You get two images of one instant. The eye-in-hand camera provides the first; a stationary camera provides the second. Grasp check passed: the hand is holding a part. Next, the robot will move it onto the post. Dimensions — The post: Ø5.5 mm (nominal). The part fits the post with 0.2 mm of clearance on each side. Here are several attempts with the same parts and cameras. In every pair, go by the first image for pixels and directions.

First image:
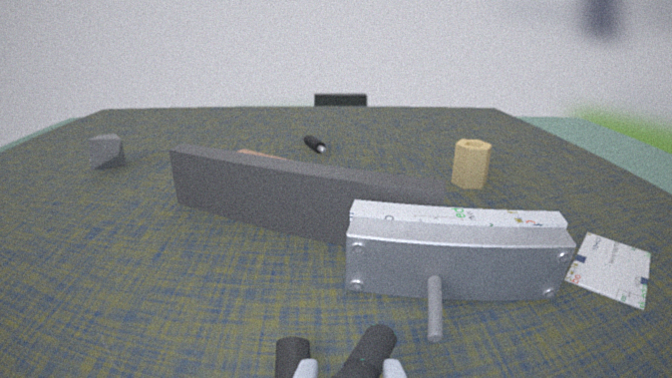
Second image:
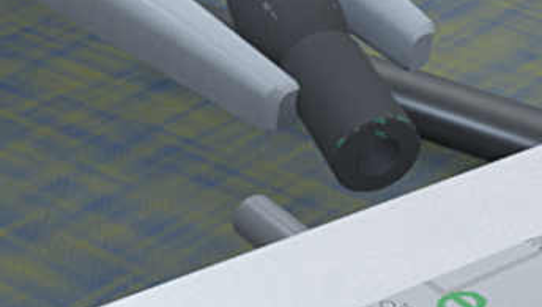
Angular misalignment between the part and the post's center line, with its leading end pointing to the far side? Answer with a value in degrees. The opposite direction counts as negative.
12
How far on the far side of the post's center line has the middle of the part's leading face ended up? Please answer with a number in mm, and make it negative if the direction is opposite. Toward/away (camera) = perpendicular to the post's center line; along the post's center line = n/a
-1.9
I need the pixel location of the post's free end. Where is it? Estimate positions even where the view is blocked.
[435, 338]

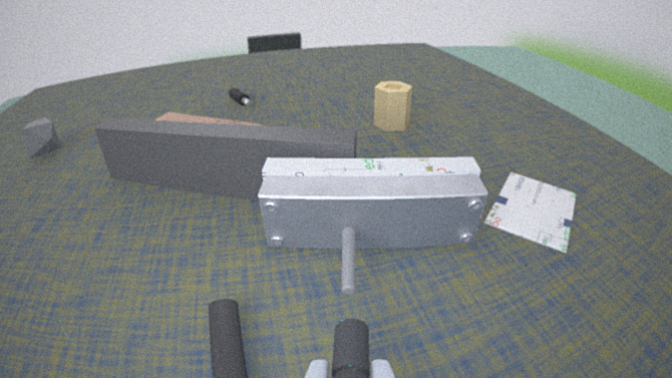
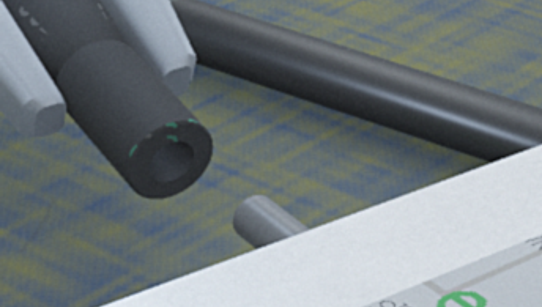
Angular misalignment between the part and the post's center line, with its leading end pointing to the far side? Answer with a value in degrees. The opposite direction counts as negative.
10
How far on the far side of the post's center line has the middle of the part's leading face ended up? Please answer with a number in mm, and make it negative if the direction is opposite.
-0.1
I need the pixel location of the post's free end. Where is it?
[348, 291]

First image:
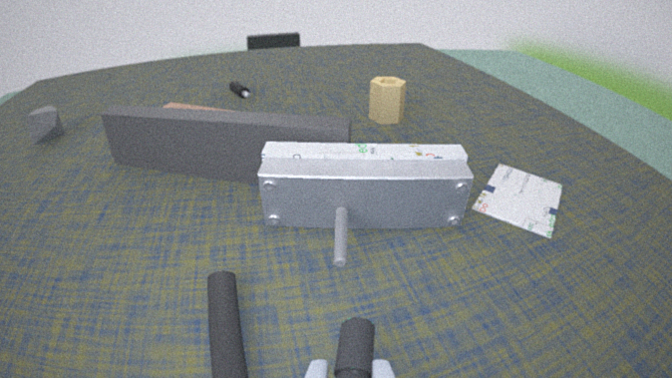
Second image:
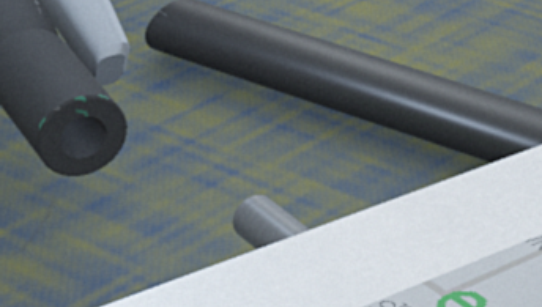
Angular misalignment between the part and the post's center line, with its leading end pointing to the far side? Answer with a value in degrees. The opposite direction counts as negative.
4
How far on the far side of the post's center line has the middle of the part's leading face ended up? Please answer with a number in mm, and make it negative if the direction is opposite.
0.3
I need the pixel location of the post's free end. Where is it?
[340, 263]

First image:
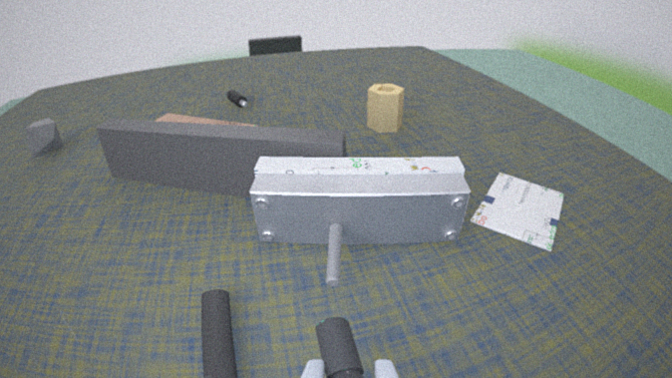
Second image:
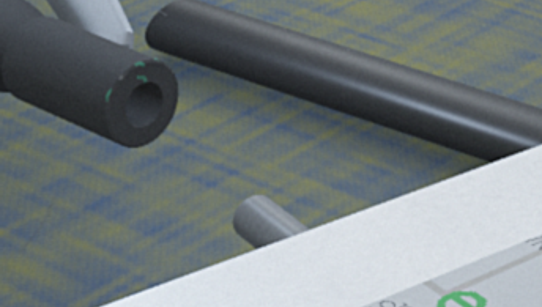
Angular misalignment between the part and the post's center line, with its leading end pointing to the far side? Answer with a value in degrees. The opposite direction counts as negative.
1
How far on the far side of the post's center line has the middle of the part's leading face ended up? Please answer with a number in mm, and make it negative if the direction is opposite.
-5.2
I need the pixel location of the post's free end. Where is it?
[332, 283]
